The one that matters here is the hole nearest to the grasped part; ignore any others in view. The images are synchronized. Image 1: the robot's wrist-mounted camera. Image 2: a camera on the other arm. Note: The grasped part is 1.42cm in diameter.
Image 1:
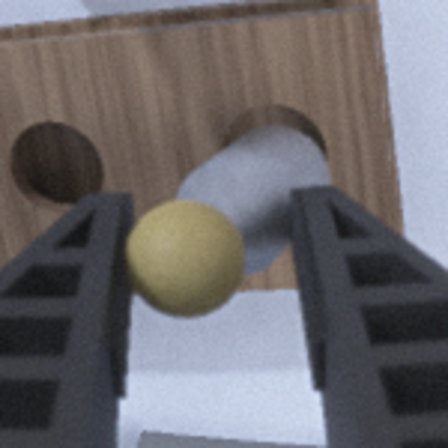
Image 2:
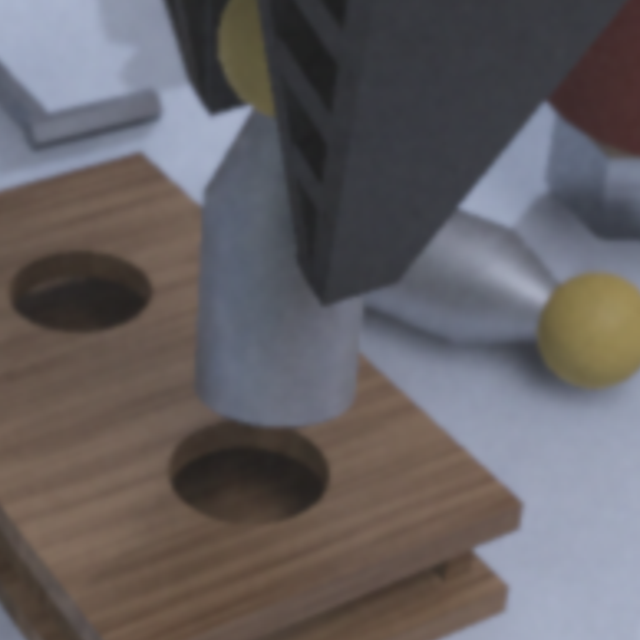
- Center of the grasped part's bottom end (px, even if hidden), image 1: [279, 176]
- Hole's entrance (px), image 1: [274, 154]
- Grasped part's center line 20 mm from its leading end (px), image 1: [224, 224]
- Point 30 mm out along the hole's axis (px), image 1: [236, 249]
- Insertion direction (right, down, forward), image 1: [0.14, -0.24, 0.96]
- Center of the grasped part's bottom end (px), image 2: [273, 394]
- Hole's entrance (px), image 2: [248, 470]
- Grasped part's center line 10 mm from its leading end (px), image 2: [281, 289]
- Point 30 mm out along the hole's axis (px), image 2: [262, 190]
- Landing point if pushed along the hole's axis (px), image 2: [268, 482]
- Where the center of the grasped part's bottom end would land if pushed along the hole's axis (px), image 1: [289, 148]
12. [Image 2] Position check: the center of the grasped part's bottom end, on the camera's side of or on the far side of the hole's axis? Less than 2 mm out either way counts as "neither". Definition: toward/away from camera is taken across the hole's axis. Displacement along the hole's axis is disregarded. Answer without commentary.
neither
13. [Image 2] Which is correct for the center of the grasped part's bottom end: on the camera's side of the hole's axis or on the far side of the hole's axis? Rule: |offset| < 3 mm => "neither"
neither
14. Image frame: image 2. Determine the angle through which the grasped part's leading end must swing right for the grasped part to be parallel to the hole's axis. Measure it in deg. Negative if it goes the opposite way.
1
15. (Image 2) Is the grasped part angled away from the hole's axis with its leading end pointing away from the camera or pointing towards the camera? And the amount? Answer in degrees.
11° towards
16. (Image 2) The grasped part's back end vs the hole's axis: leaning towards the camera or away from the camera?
Away
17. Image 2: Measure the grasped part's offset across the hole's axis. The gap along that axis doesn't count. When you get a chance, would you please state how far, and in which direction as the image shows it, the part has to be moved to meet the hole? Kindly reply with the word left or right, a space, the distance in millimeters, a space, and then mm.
left 1.9 mm
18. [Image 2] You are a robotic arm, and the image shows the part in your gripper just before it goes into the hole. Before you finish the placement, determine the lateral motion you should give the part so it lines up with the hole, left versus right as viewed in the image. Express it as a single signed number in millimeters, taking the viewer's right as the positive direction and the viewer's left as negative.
-1.9 mm
